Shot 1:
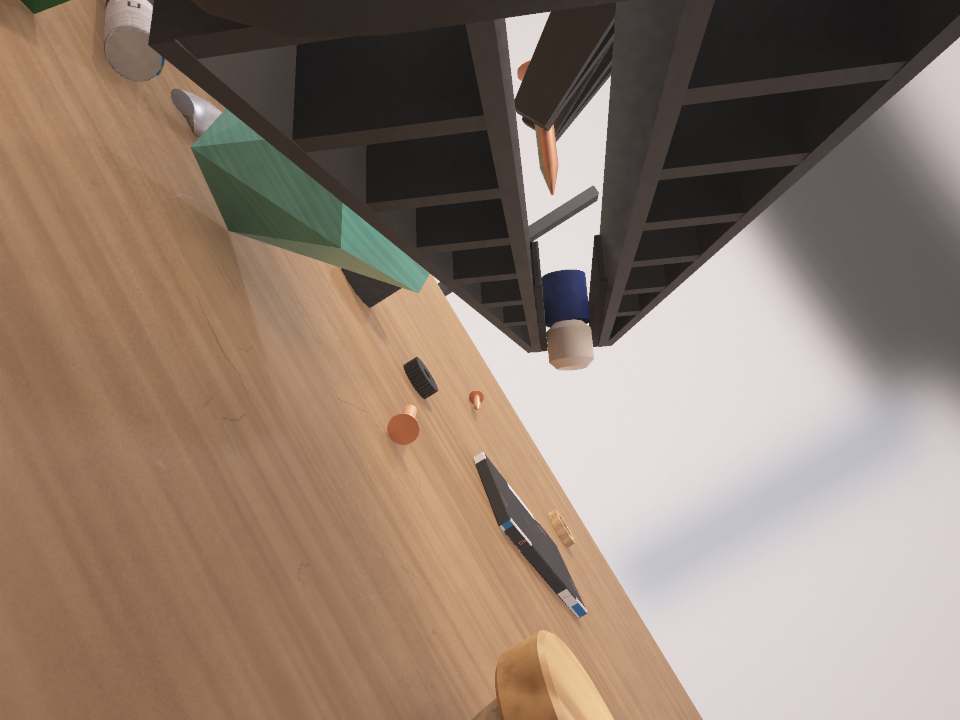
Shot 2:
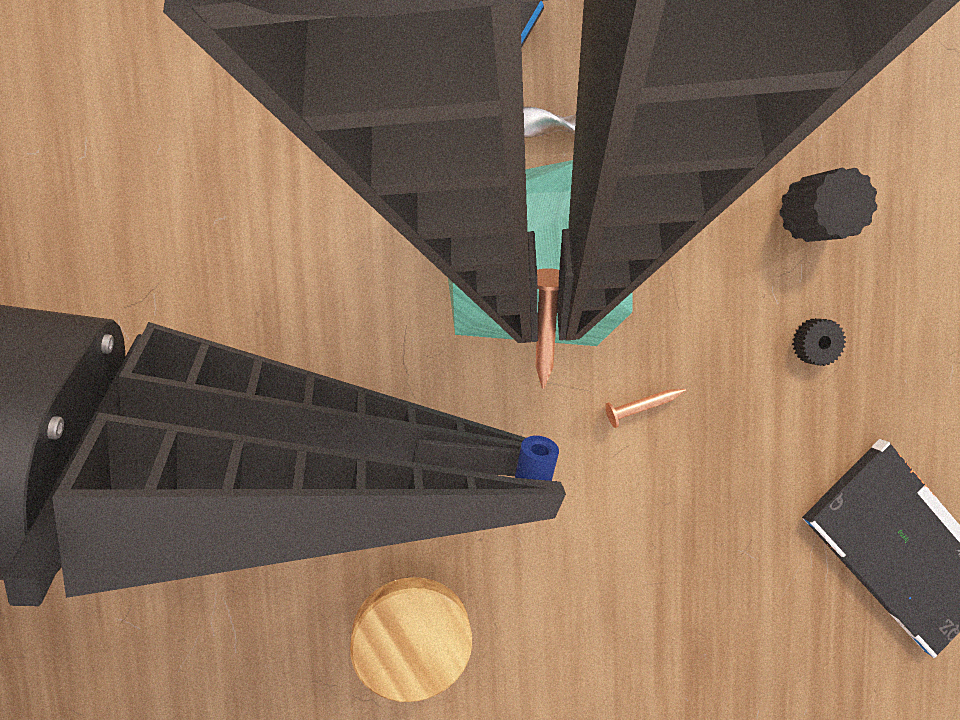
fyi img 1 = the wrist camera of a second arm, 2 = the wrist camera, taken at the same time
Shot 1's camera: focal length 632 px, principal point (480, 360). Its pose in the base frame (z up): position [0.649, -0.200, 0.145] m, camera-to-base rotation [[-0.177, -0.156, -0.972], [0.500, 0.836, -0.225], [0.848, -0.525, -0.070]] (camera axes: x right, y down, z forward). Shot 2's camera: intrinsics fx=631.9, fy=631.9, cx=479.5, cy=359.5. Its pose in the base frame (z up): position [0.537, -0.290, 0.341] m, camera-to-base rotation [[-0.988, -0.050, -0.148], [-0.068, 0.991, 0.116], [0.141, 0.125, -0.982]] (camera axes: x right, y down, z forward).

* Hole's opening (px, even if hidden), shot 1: (563, 276)
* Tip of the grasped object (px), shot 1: (552, 194)
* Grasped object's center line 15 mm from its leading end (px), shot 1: (545, 138)
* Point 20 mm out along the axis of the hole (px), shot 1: (556, 203)
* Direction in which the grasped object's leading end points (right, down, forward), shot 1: [0.11, 0.99, -0.05]
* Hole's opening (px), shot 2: (540, 447)
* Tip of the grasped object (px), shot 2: (543, 388)
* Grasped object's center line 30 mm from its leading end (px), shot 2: (548, 290)
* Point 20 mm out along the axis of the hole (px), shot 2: (552, 393)
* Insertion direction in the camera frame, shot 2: [-0.12, 0.83, 0.54]
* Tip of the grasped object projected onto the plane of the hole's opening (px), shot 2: (530, 446)
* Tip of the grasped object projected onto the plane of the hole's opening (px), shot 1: (560, 273)
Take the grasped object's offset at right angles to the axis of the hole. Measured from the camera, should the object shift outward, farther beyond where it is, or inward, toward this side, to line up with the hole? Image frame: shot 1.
Outward
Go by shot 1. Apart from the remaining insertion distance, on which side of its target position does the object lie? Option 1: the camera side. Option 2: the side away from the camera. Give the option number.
1
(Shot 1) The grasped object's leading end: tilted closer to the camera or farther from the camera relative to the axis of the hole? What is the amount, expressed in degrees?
Farther, 7°
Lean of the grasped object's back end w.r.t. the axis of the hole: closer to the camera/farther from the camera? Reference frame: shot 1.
Closer
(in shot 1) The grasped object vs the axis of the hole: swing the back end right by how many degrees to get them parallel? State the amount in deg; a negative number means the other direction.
1
